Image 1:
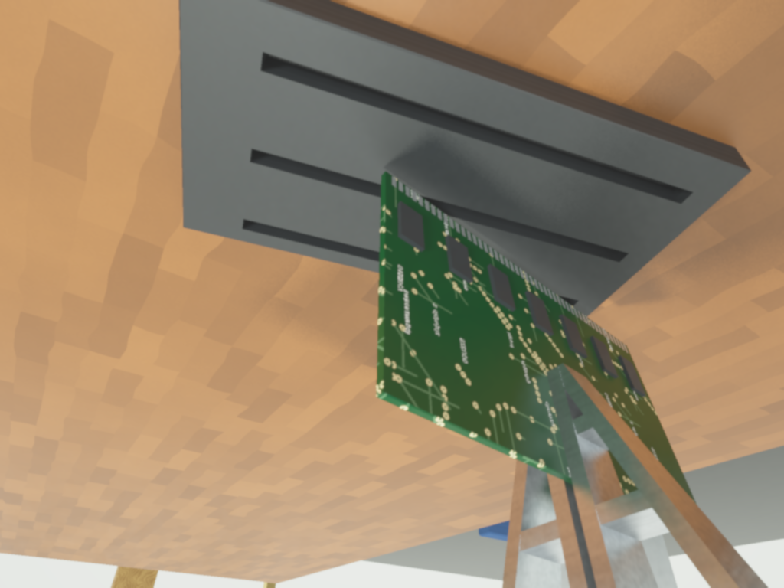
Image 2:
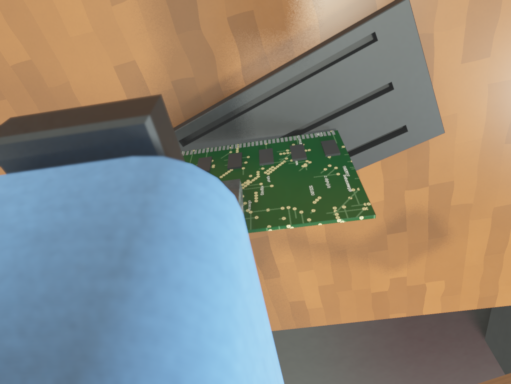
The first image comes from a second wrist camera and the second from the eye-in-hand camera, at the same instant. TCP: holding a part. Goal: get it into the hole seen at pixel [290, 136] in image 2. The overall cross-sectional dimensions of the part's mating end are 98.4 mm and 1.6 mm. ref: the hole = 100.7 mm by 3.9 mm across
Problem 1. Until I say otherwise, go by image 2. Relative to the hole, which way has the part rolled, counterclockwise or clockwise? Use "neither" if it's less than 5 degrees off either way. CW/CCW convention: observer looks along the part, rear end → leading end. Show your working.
Across its leading end, its midline runs from (142, 158) to (332, 132)
Matched to the hole, that would run from (160, 184) to (324, 98)
So it's rolled about 21° clockwise
Answer: clockwise
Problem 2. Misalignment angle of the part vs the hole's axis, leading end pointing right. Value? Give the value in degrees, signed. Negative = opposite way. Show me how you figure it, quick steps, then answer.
Leading end at (235, 145)
20 mm back along its center line: (233, 169)
If it were straight, that would be at (230, 165)
The difference has a component of 3.4 px right
At about 2.3 px/mm, that's 3.4 / 2.3 = 1.5 mm
Its rear end leans asin(1.5 / 20) = 4° that way, so its leading end points left
Answer: -4
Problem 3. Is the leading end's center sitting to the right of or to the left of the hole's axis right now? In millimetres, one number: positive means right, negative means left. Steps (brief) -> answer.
Leading end at (235, 145), hole at (290, 136)
Gap along the axis ≈ 5.1 mm
Pushed straight in, it lands at (236, 141)
Its miss has a component of 53.3 px left
Scale that way ≈ 2.02 px/mm
Offset = 53.3 / 2.02 = 26.4 mm
Answer: -26.4
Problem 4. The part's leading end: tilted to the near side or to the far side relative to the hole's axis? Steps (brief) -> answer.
If it were straight, the part would be seen about 26° from end-on
It's seen about 31° from end-on
Its rear end leans 31 - 26 = 5° to the far side, so its leading end points to the near side
Answer: near side
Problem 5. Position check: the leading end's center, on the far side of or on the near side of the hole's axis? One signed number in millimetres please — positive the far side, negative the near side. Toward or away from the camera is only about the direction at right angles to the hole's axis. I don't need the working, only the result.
5.0
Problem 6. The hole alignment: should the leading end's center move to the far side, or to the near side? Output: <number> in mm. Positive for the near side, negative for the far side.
5.0
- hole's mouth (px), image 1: (455, 211)
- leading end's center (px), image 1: (524, 274)
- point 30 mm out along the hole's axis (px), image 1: (463, 308)
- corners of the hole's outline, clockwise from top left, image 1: (253, 149), (627, 252), (618, 261), (252, 162)
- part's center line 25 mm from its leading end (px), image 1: (545, 346)
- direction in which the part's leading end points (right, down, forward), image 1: [-0.01, -0.71, 0.71]
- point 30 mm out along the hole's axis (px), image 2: (292, 165)
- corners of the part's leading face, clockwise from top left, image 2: (142, 157), (332, 130), (332, 133), (143, 159)
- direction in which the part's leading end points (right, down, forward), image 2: [-0.02, -0.63, 0.78]
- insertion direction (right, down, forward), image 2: [0.05, -0.55, 0.84]
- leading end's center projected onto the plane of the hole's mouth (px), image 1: (521, 260)
